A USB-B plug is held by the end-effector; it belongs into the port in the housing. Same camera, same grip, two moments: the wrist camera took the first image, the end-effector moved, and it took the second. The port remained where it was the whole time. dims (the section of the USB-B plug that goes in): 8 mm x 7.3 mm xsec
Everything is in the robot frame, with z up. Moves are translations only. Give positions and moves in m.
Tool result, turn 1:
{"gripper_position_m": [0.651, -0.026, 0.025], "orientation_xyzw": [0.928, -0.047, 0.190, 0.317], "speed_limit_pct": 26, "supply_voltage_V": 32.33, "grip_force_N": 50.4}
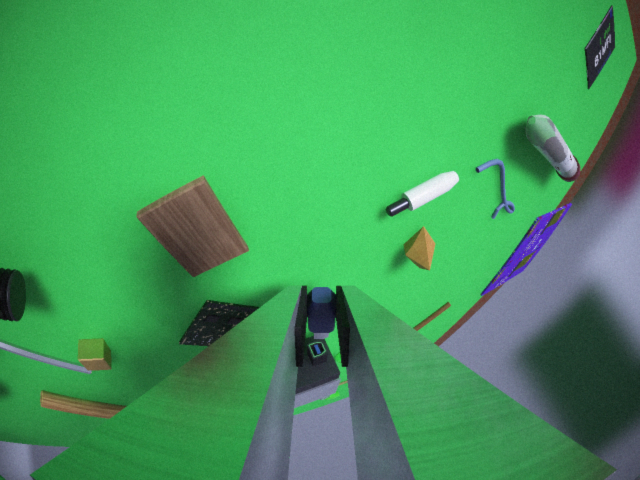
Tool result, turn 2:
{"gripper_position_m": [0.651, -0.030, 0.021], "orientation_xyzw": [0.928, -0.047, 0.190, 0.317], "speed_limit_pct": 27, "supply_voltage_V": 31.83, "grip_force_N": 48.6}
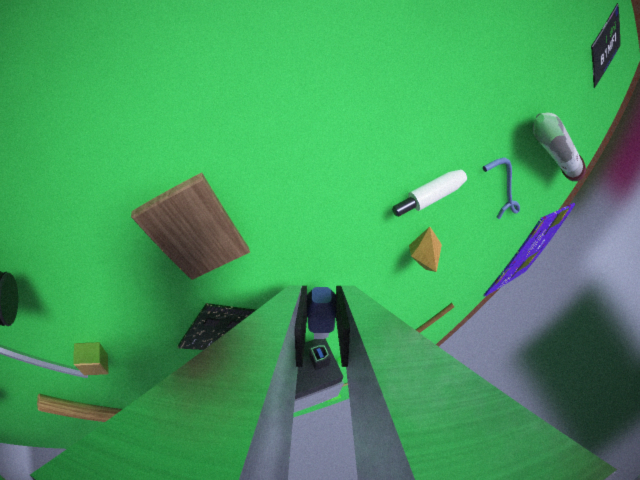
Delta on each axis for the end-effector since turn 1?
[0.000, -0.004, -0.004]

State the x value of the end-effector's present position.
0.651 m

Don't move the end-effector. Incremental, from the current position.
[0.000, 0.000, 0.000]
